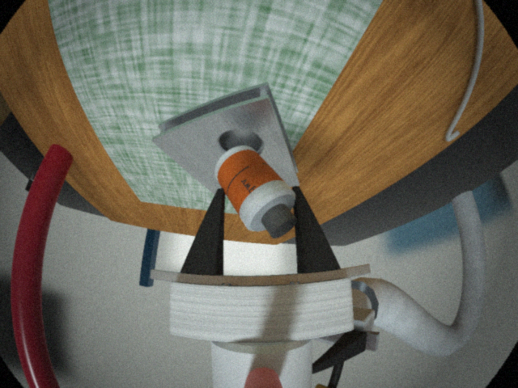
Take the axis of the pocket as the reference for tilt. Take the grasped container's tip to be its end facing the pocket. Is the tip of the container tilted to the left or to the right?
The tip is tilted to the left.
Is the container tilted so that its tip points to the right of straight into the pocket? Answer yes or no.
no
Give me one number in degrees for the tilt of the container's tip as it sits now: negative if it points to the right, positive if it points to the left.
+29.7°
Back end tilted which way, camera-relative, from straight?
Toward the camera.
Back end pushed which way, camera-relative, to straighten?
Away from the camera.
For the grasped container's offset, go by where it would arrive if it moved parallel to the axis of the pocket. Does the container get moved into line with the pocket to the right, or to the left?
right
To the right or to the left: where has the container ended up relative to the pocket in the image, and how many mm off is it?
To the left, 2.0 mm
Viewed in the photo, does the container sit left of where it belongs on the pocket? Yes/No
Yes
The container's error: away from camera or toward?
Toward the camera.
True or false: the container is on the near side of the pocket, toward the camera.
True
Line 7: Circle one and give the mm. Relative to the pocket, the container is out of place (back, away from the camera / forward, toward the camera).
Forward, toward the camera, 7.7 mm
